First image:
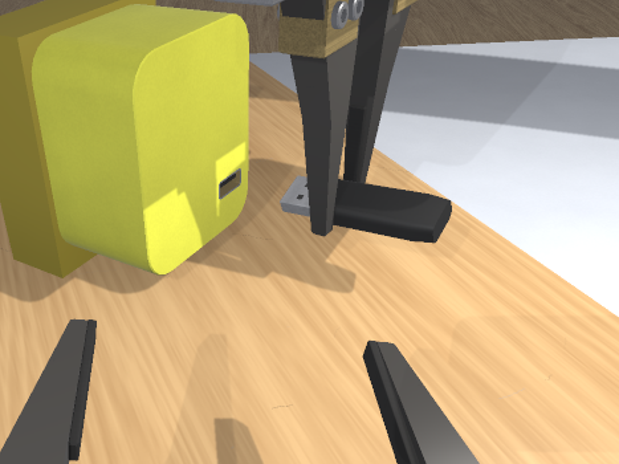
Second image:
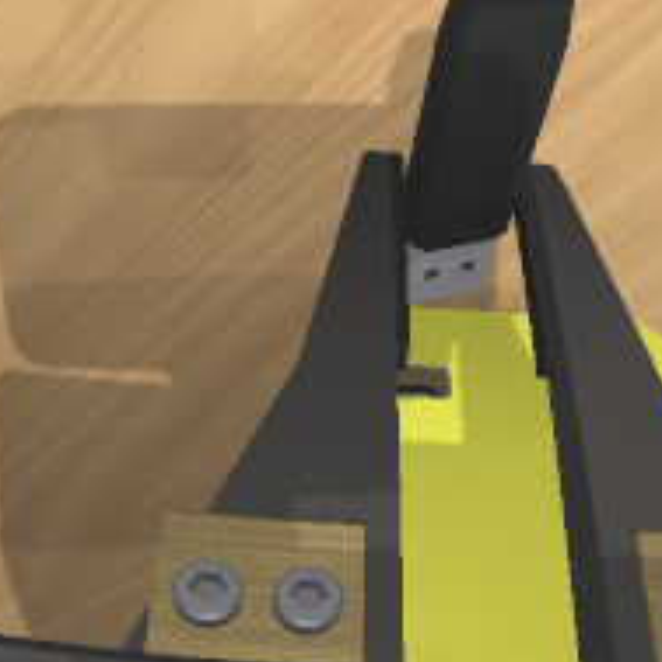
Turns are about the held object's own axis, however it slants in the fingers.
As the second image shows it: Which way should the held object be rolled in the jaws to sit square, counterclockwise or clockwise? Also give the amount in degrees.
Clockwise, 21 degrees
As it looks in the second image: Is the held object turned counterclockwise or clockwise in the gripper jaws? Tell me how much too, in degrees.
Counterclockwise, 21 degrees
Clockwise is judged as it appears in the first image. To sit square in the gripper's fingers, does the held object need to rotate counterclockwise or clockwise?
Clockwise
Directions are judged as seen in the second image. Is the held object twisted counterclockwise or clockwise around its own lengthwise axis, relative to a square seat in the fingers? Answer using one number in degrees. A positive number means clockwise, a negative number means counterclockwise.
-21
